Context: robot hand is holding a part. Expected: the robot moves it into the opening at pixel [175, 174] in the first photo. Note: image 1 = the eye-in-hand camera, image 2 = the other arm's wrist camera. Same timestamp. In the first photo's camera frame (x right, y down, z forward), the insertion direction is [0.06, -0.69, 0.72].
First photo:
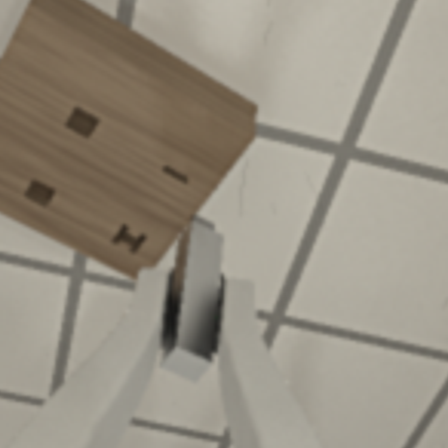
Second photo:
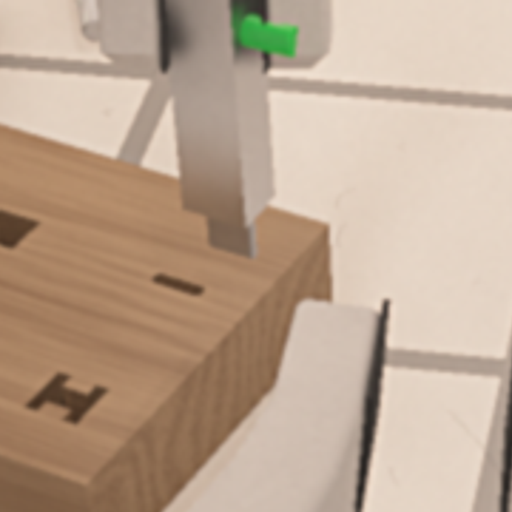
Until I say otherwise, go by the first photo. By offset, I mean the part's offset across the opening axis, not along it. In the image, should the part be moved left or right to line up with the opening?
Left

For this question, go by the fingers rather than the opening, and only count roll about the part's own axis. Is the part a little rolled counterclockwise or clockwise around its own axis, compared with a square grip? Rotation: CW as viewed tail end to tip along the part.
Clockwise

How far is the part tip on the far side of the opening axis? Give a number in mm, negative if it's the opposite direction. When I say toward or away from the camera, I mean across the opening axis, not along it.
5.2
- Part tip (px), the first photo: (202, 220)
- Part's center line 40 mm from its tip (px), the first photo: (188, 341)
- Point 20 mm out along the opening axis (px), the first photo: (167, 226)
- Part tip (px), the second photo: (233, 250)
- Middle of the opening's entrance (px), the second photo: (178, 284)
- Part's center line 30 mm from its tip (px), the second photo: (214, 20)
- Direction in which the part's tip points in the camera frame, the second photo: [0.00, 0.75, 0.66]
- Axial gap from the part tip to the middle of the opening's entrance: 9.1 mm
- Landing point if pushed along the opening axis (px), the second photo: (238, 313)
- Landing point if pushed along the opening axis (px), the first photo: (205, 197)

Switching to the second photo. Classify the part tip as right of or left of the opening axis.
Right

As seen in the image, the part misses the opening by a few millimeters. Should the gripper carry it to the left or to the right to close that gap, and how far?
To the left, 6.6 mm
